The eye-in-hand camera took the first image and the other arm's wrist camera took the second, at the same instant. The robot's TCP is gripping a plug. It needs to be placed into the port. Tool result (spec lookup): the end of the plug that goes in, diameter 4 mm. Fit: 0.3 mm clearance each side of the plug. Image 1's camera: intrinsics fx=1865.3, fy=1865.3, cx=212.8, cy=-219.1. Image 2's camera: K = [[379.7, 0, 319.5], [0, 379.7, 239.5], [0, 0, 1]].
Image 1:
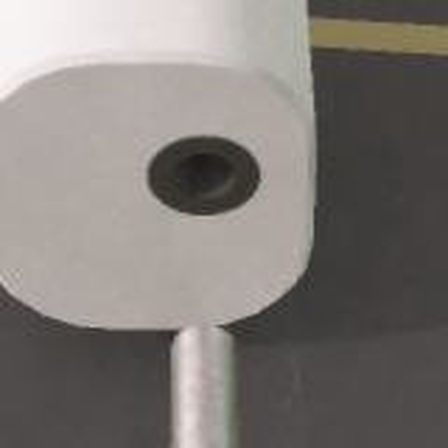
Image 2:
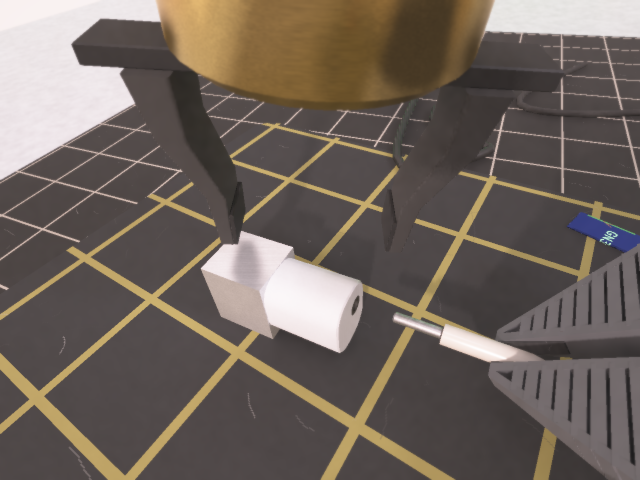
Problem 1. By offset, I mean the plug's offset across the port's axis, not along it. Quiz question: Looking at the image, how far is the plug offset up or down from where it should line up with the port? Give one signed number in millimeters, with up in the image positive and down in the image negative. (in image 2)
+0.9 mm
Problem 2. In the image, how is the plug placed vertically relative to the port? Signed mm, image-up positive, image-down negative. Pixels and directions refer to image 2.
+0.9 mm
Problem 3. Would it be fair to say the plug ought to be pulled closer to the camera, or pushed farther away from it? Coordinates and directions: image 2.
pushed
